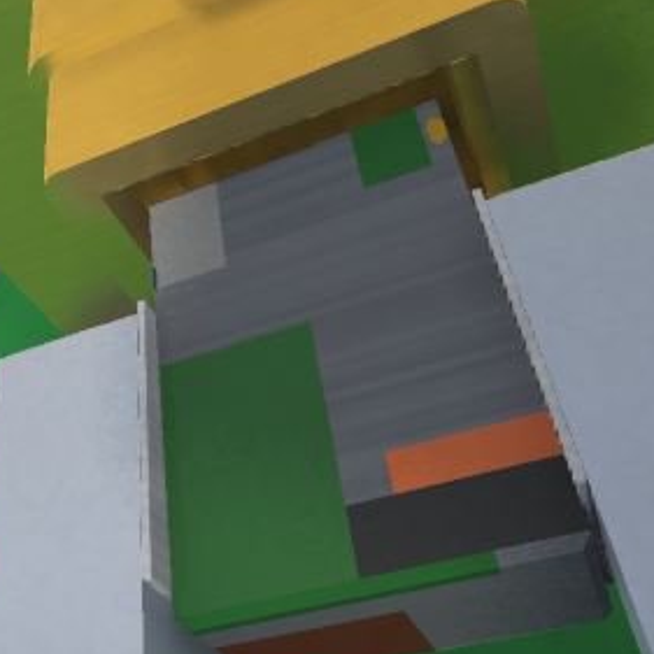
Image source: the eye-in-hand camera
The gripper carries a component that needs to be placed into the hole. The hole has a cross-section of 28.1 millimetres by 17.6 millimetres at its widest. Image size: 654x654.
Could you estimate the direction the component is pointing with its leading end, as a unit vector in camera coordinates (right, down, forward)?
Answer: [-0.04, -0.78, 0.63]

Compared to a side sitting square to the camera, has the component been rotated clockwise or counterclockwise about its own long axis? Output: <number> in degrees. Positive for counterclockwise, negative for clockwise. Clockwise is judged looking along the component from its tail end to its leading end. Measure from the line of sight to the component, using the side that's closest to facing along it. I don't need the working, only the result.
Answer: 10

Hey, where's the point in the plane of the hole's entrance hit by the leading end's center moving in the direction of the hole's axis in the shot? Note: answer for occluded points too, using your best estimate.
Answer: (310, 200)

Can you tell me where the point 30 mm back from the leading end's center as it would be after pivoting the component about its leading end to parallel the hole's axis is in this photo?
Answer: (375, 522)

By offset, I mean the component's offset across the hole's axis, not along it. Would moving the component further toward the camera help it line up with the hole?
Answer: No

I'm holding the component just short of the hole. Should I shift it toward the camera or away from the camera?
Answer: I should shift it away from the camera.

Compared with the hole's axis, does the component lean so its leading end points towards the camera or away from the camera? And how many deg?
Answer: 0 degrees

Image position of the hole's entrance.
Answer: (317, 211)

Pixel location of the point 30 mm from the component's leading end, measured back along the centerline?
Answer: (378, 523)

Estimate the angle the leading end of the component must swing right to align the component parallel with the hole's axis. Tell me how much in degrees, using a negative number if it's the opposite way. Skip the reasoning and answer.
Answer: 0

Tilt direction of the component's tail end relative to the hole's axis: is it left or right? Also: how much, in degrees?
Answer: 0 degrees

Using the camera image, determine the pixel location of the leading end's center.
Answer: (310, 202)

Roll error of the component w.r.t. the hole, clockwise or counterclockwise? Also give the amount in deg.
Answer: 0 degrees

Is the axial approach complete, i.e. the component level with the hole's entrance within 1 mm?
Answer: yes

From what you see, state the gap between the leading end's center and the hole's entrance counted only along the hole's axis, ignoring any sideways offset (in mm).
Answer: 0.2 mm
